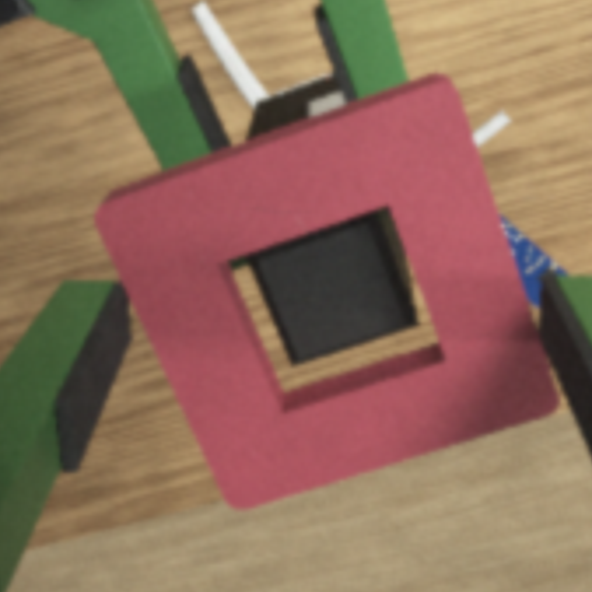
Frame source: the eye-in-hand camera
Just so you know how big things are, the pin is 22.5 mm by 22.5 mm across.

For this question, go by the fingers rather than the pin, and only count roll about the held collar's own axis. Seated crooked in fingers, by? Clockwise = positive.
-20°
